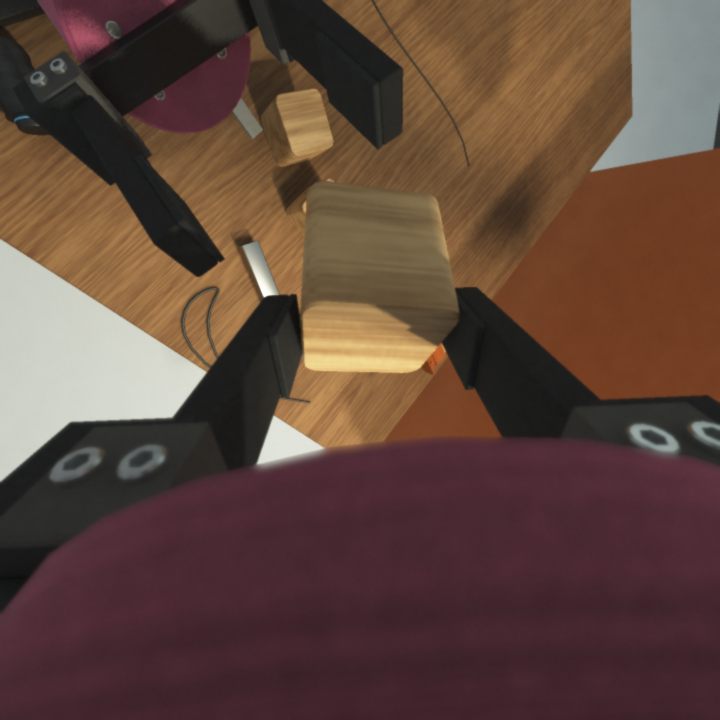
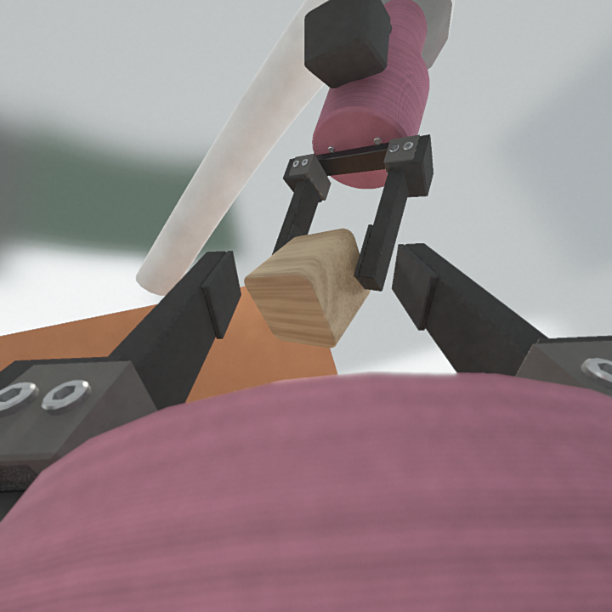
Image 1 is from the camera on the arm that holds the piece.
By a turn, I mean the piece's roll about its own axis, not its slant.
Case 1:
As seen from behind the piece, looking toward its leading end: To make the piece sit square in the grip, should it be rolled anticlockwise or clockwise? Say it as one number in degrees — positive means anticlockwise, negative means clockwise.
+10
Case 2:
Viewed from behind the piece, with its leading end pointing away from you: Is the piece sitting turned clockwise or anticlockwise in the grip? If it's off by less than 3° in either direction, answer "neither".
clockwise
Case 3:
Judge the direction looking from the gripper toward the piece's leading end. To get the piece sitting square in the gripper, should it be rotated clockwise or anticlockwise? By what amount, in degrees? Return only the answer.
anticlockwise, 10°
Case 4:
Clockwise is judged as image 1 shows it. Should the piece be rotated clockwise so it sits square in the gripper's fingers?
no
